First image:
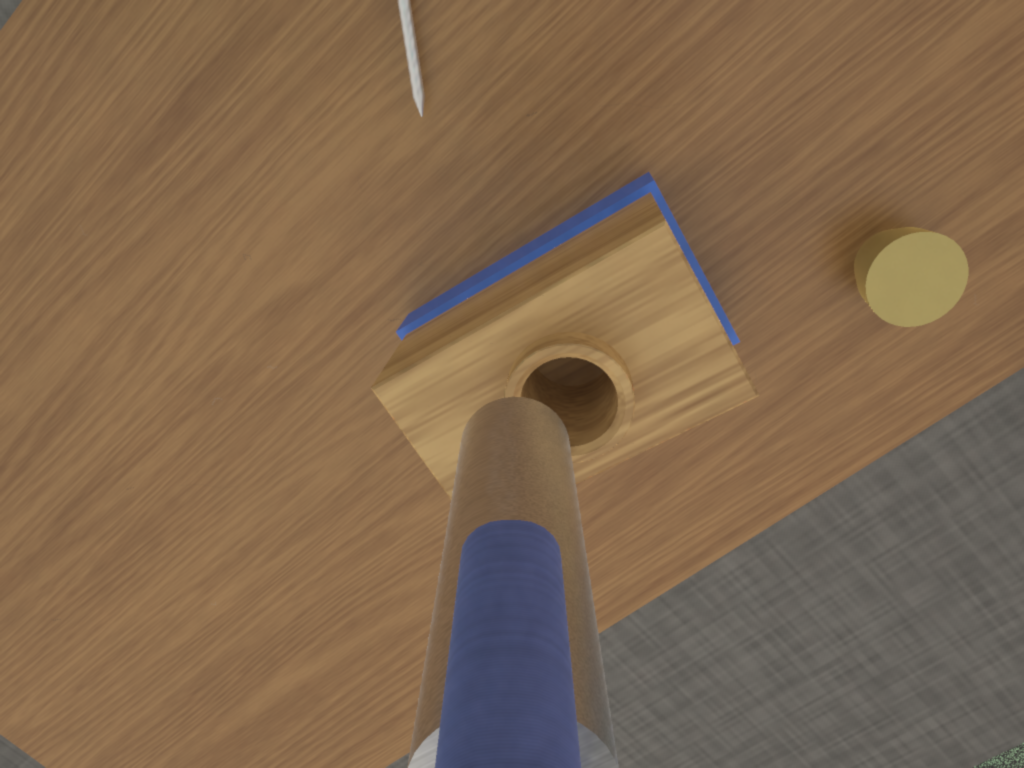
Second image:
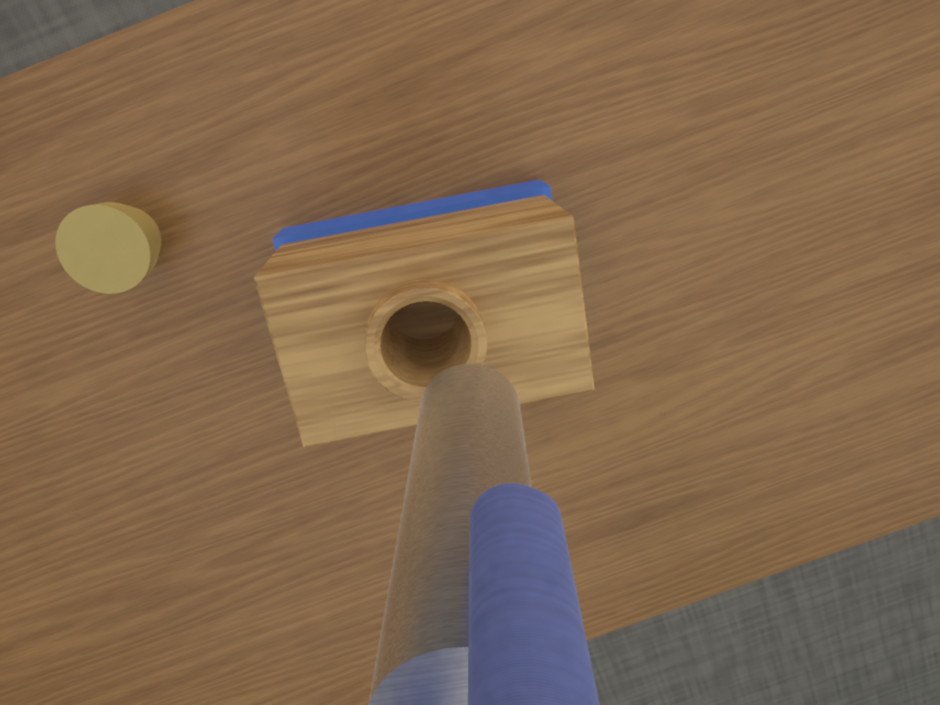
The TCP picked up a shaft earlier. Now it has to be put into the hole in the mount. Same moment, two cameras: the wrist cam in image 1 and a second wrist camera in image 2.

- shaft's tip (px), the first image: (515, 447)
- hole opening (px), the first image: (568, 405)
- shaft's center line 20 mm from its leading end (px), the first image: (514, 486)
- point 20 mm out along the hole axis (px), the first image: (567, 438)
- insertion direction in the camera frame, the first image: [0.08, -0.38, 0.92]
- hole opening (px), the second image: (426, 347)
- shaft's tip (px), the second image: (470, 410)
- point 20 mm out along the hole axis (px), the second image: (428, 372)
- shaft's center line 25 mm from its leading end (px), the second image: (469, 456)
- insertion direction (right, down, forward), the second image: [-0.09, -0.35, 0.93]
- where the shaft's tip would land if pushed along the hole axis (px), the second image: (461, 367)
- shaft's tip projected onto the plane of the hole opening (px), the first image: (524, 396)

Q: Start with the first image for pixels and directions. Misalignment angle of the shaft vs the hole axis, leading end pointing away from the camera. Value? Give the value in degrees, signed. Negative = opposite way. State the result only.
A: +3

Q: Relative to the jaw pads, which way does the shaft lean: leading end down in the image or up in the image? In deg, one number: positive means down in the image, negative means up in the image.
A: 0

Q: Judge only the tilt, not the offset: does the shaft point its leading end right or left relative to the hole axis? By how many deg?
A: left, 4°

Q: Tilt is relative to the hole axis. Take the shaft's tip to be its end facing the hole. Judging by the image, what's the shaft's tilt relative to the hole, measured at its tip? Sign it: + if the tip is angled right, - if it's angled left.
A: -4°

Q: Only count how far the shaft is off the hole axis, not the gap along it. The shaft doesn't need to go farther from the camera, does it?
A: Yes, it does.

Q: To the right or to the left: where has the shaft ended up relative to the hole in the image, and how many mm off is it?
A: To the left, 13 mm
